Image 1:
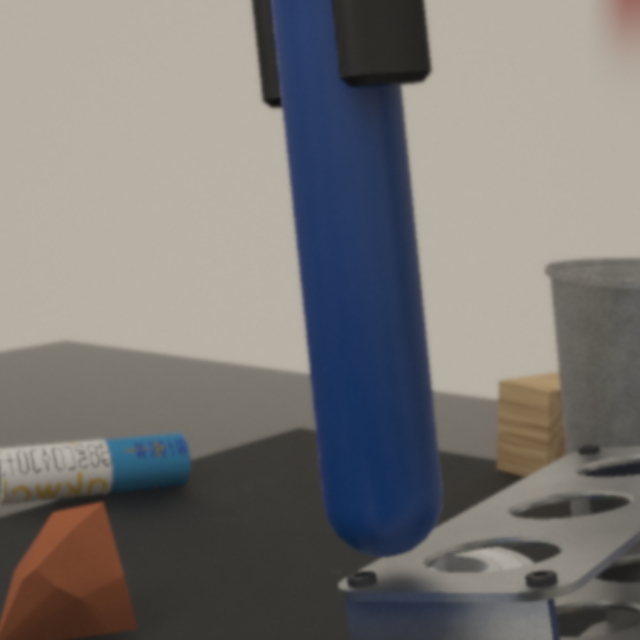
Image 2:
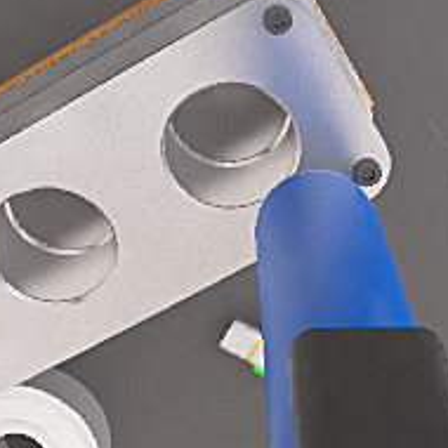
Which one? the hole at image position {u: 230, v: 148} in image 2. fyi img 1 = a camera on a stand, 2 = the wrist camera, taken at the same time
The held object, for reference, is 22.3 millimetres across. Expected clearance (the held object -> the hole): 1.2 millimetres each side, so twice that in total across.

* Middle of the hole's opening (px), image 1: [493, 553]
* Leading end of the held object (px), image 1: [388, 554]
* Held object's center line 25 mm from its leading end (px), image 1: [375, 421]
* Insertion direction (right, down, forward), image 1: [0.14, 0.99, 0.00]
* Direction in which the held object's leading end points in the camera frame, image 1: [0.10, 0.99, 0.05]
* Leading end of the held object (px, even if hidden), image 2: [312, 210]
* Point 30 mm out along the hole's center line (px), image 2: [234, 214]
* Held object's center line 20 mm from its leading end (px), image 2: [320, 250]
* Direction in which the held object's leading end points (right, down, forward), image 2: [-0.01, -0.25, 0.97]
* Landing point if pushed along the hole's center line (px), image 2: [311, 205]
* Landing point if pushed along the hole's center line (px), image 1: [390, 565]
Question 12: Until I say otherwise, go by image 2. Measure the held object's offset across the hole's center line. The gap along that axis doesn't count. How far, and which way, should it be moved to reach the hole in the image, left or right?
13.6 mm left
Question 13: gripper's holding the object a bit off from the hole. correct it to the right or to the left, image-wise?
to the left
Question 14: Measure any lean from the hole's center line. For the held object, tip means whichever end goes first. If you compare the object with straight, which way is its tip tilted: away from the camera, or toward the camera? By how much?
Away from the camera, 3 degrees
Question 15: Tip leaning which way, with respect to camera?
Away from the camera.
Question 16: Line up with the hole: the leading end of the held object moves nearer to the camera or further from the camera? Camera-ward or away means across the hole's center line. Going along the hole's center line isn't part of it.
Nearer
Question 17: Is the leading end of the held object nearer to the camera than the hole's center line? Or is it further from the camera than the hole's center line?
Further
